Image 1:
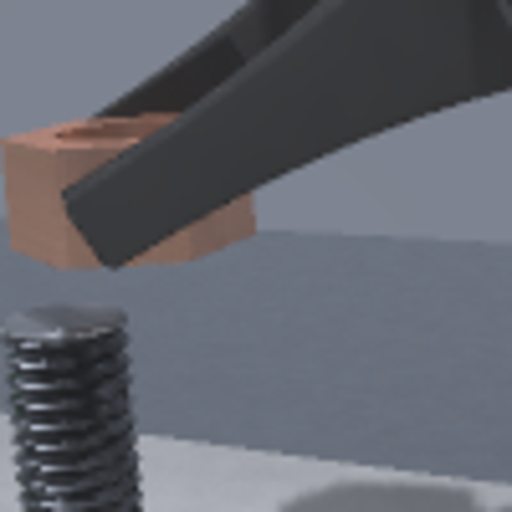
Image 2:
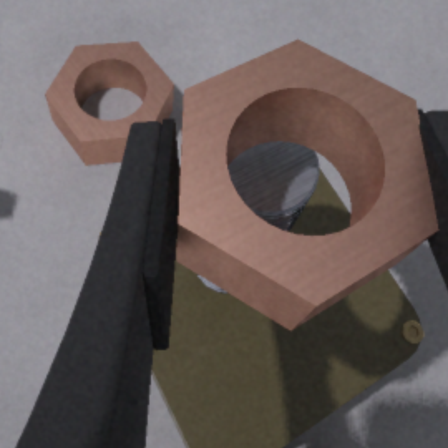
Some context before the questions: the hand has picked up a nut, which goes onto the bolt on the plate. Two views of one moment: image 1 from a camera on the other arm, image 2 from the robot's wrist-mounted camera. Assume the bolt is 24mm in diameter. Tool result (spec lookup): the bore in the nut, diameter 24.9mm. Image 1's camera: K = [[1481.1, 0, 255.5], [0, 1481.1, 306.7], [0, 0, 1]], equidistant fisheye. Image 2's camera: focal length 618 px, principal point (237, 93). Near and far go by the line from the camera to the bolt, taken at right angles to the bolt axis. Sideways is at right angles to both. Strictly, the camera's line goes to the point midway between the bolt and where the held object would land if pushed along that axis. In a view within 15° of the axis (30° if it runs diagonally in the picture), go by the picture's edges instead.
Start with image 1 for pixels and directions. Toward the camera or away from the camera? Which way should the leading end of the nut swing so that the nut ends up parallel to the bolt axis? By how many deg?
Toward, 1°
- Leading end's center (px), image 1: (132, 242)
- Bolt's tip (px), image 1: (63, 316)
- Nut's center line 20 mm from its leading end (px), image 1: (124, 132)
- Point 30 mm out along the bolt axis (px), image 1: (49, 153)
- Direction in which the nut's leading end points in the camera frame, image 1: [0.06, 0.97, 0.25]
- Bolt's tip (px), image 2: (266, 162)
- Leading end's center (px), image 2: (284, 202)
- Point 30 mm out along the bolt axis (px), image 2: (295, 91)
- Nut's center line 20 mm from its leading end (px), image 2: (305, 158)
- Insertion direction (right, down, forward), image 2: [-0.12, 0.50, 0.86]
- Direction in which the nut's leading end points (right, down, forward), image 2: [-0.10, 0.50, 0.86]
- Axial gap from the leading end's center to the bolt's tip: 1.27 cm
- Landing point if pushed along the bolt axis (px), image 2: (272, 224)
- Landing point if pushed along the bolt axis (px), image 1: (138, 311)
